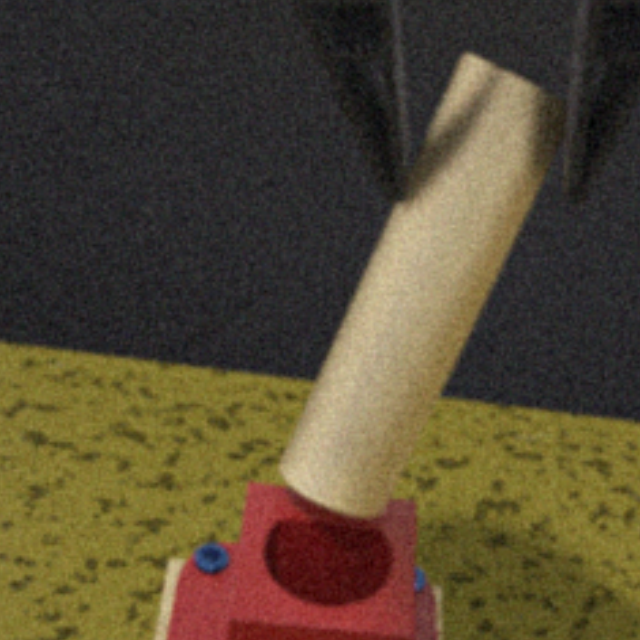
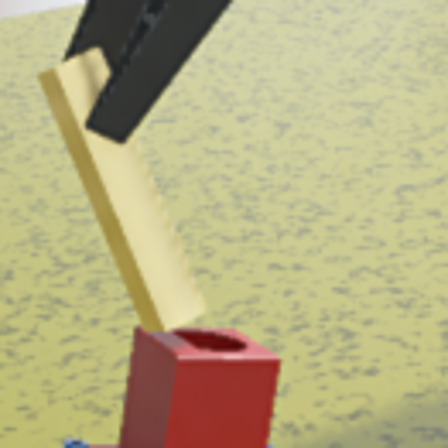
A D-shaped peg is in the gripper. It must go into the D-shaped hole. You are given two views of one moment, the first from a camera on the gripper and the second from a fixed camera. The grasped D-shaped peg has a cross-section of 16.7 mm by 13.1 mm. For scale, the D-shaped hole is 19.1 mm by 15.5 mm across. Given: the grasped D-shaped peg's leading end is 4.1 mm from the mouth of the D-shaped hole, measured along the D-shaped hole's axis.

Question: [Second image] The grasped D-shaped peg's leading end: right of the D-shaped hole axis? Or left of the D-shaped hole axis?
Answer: left

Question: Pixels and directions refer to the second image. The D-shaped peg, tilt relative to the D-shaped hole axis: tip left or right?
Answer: right

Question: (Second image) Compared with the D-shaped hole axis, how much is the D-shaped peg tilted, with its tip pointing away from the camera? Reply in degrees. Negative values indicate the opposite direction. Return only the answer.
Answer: -4

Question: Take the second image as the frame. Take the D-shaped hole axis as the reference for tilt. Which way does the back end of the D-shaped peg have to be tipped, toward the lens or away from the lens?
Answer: Toward the lens

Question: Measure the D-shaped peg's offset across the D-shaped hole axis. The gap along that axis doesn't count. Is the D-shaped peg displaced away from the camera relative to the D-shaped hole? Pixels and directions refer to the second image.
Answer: No

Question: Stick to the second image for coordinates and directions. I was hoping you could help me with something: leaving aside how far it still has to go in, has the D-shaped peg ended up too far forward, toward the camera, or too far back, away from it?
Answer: forward

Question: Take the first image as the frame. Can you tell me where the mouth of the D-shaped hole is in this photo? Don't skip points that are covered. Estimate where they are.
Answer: (328, 554)

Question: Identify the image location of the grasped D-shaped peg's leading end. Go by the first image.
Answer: (332, 487)

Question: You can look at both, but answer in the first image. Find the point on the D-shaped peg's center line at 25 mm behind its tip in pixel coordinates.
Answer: (401, 337)

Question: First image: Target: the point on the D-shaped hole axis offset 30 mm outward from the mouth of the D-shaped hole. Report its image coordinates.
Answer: (356, 407)

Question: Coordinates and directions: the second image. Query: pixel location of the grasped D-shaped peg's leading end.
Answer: (173, 323)

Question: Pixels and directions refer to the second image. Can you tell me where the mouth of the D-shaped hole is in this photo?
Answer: (207, 341)

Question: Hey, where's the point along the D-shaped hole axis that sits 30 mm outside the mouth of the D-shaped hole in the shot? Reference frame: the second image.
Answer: (226, 212)

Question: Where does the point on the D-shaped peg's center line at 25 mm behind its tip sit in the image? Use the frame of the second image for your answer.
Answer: (130, 221)

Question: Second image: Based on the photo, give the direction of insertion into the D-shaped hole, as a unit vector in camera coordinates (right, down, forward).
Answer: [-0.11, 0.94, 0.32]

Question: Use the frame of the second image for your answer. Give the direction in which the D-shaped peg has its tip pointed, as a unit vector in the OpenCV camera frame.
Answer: [0.40, 0.90, 0.17]

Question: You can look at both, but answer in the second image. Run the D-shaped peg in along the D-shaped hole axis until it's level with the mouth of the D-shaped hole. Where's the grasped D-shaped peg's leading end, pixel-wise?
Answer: (170, 340)

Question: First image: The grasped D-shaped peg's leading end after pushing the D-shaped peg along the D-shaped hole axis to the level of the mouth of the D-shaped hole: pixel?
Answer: (328, 506)
